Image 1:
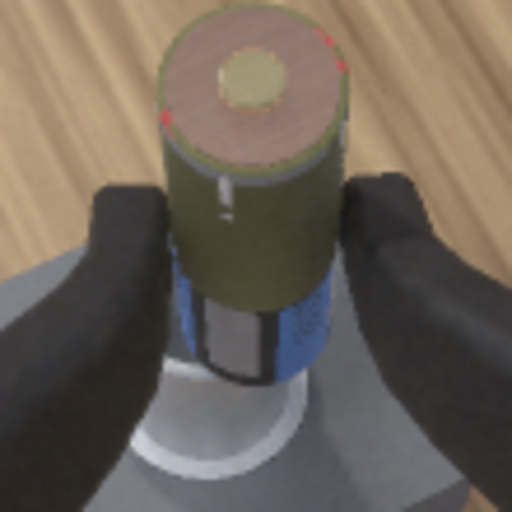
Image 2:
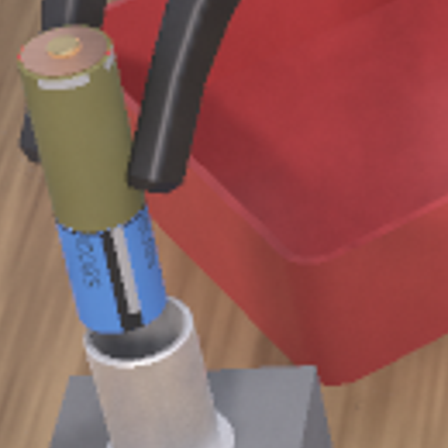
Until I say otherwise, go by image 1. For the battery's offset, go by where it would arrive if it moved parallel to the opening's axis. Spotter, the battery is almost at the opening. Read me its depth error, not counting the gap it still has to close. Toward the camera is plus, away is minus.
+2.9 mm

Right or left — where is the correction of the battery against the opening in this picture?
Left

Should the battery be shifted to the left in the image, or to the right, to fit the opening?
It should be shifted to the left.
